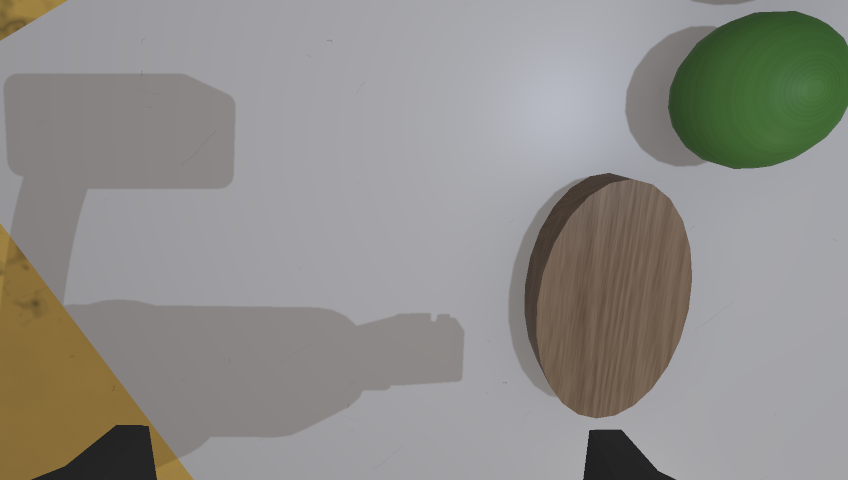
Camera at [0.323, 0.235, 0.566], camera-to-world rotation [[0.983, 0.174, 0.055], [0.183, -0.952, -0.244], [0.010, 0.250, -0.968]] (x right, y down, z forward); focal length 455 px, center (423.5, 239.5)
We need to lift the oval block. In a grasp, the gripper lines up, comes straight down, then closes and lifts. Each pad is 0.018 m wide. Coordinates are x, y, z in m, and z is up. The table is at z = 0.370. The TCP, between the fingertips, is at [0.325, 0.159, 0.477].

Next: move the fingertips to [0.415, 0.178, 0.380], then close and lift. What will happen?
It's held firmly, and lifts cleanly.

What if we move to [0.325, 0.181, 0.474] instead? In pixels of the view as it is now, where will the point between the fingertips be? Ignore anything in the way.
[387, 370]

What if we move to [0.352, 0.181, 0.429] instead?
[478, 308]

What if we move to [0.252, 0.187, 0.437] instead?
[154, 243]

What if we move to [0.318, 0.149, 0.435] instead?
[358, 387]
